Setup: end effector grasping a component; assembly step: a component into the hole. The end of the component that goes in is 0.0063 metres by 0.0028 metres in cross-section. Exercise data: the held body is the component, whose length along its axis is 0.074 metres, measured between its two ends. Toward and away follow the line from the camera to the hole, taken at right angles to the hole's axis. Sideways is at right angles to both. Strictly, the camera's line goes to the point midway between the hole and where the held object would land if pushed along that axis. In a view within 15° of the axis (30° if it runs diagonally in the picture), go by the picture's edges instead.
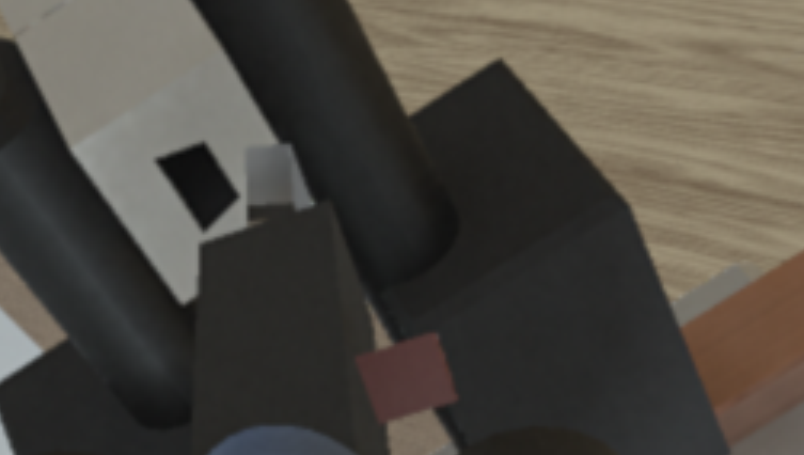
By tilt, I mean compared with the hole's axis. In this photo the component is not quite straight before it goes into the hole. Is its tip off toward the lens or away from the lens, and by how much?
Away from the lens, 16°
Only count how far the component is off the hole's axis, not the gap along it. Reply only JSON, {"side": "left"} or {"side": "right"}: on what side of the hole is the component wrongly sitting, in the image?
{"side": "right"}
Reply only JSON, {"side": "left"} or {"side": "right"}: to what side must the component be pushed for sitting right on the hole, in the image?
{"side": "left"}
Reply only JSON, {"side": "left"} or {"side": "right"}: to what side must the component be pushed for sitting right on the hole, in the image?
{"side": "left"}
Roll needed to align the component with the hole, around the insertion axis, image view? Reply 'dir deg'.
ccw 9
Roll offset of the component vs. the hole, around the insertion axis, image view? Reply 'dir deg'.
cw 9
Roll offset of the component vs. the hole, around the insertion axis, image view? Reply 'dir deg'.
cw 9
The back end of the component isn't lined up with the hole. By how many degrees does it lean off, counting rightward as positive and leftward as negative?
-12°
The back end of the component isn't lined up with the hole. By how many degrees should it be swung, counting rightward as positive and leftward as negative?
+12°
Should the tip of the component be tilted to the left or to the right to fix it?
The tip should be tilted to the left.
